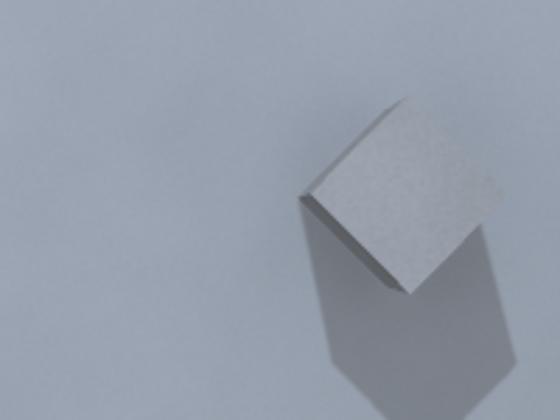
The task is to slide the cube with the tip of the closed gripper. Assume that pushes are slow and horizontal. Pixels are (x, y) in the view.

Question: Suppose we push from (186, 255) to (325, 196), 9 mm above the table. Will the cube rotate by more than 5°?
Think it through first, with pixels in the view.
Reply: In the view, it goes mostly right.
The center of mass is at (397, 196).
The push's line passes above the center of mass.
Pushing right, above the center of mass, turns it clockwise.
Answer: Yes.
